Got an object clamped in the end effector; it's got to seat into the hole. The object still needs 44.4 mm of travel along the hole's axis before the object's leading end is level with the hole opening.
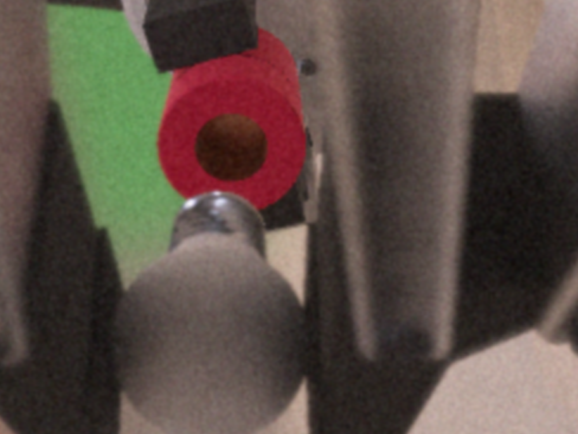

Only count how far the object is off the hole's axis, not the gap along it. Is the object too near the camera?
Yes

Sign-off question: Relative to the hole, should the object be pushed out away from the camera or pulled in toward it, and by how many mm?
Out away from the camera, 7 mm
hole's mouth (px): (231, 148)
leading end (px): (218, 232)
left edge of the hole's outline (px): (194, 145)
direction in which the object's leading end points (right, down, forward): [-0.02, -0.51, 0.86]
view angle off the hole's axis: 22.0 degrees
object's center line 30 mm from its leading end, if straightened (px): (208, 371)
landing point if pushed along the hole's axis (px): (228, 111)
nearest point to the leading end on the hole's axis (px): (222, 278)
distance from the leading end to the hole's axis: 7 mm
